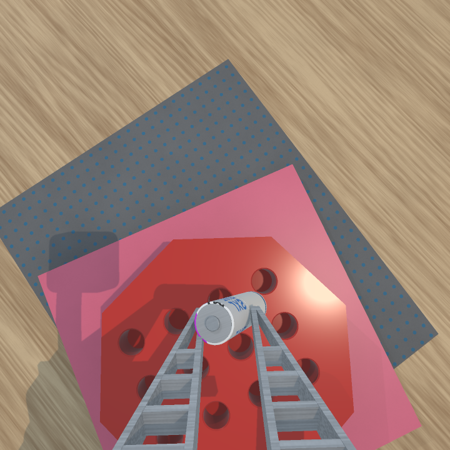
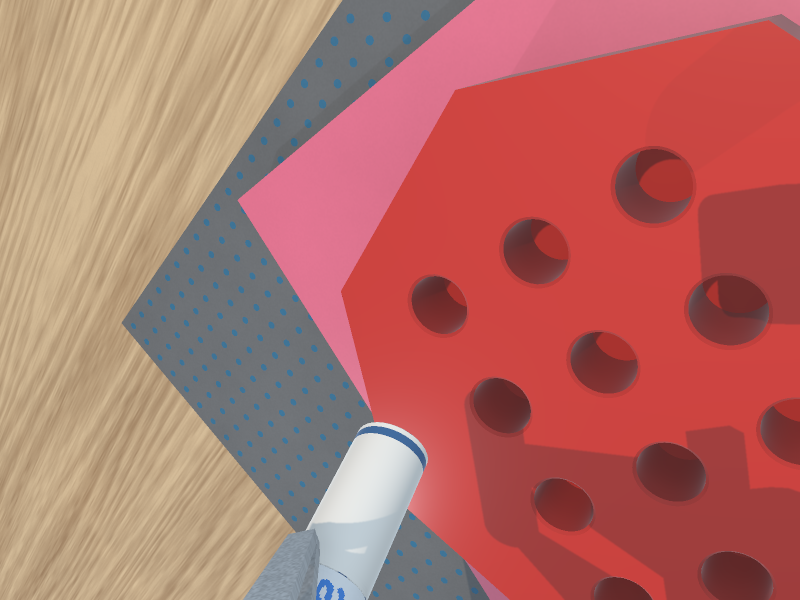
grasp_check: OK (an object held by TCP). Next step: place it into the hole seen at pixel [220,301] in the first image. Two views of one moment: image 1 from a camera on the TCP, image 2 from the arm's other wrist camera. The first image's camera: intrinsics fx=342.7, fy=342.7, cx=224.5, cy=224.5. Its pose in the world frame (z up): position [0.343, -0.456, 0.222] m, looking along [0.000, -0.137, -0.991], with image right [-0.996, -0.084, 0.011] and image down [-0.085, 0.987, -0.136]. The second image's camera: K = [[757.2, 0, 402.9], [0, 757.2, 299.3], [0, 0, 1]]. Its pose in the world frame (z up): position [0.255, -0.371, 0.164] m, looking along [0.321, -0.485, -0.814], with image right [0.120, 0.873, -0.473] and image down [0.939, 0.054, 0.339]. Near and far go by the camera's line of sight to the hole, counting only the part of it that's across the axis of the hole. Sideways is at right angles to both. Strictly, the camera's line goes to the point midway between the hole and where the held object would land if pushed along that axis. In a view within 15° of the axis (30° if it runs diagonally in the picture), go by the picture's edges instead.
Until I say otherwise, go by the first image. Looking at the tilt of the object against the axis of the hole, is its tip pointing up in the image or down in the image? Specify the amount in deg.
Up, 1 degree

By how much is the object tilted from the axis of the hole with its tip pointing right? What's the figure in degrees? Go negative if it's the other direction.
20

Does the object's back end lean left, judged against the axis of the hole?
Yes

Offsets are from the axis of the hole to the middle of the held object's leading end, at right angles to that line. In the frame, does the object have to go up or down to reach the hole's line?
It has to go down in the frame.

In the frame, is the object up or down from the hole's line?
It's up from the line in the frame.

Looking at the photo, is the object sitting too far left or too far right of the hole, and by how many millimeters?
Too far right, 14.8 mm
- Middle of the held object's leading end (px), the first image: (252, 306)
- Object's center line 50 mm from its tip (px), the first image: (213, 323)
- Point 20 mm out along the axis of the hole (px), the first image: (220, 304)
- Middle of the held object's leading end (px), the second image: (393, 446)
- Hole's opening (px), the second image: (500, 407)
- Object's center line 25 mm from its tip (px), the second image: (337, 561)
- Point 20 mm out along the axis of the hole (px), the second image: (467, 448)
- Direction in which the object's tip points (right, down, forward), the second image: [0.36, -0.64, 0.68]
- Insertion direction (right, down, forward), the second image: [0.47, -0.34, 0.81]
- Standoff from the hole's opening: 45.6 mm
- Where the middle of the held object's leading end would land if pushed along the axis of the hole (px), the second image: (485, 351)
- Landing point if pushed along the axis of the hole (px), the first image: (245, 299)

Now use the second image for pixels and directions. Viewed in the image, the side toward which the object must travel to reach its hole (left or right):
Right

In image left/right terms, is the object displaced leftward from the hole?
Yes
